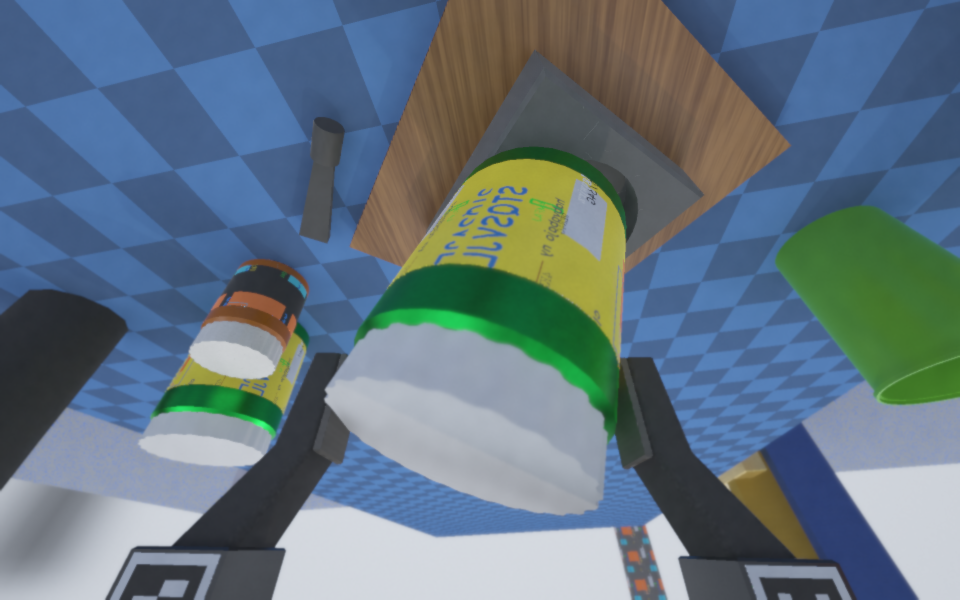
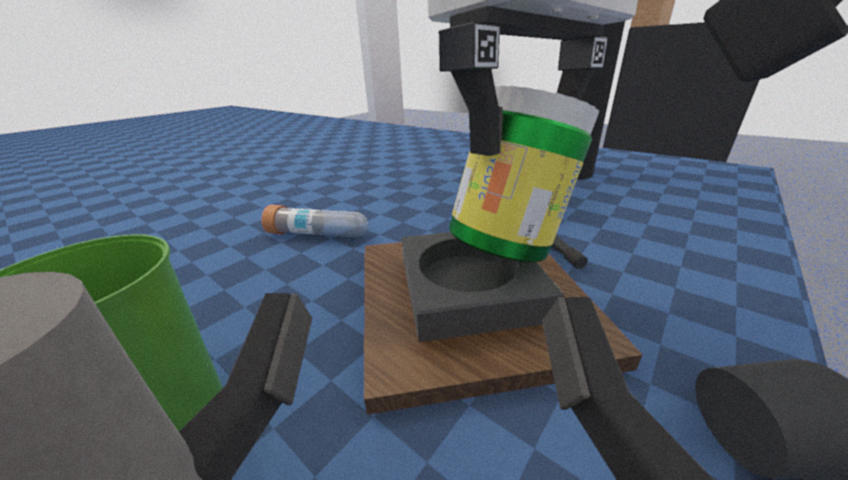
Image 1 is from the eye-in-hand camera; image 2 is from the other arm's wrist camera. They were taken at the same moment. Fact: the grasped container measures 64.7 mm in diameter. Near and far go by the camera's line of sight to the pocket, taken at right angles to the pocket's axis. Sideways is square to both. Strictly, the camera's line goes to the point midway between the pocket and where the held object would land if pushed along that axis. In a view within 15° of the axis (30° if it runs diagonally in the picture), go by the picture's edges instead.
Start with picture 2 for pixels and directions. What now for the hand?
Tilt the grasped container's back end 14 deg left and 15 deg toward the camera, pivoting on its leading end. Move the grasped container 18 mm left and 4 mm toward the camera. Then guide it straight in.
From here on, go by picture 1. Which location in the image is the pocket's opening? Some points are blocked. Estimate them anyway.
[559, 231]
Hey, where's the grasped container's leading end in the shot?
[535, 229]
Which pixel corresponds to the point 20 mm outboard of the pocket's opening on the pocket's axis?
[569, 262]
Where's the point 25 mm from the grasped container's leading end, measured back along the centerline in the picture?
[520, 271]
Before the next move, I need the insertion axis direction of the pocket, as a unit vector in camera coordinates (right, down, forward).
[-0.03, -0.76, 0.65]
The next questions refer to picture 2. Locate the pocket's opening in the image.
[467, 261]
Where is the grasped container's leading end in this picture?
[496, 242]
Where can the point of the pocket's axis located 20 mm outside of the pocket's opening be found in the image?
[468, 235]
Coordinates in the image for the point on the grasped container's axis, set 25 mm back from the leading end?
[508, 206]
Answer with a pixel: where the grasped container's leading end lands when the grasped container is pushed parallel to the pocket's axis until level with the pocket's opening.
[494, 260]
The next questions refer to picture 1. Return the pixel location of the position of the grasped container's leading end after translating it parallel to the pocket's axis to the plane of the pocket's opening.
[530, 209]
